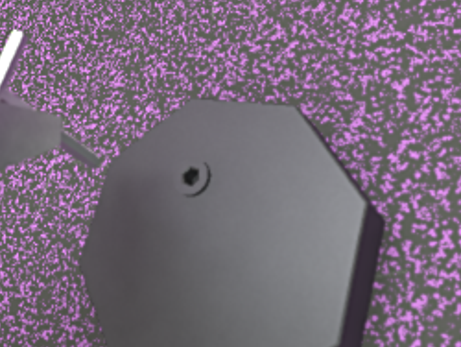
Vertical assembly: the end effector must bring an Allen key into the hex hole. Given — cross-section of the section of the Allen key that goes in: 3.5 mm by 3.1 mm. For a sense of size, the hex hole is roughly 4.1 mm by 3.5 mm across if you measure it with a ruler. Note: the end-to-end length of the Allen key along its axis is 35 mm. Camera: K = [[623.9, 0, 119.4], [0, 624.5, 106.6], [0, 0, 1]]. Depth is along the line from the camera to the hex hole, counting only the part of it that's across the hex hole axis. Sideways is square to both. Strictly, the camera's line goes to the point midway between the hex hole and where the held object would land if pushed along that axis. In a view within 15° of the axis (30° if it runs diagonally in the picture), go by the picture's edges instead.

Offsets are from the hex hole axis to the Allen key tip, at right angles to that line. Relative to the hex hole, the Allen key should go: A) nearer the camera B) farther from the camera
A
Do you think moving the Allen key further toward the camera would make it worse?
No
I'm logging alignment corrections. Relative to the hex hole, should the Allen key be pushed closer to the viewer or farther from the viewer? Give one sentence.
It should be pushed closer to the viewer.
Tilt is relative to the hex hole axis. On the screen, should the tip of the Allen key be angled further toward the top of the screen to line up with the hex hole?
Yes
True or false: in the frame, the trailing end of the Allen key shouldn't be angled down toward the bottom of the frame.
False
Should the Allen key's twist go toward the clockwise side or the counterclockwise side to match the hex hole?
counterclockwise
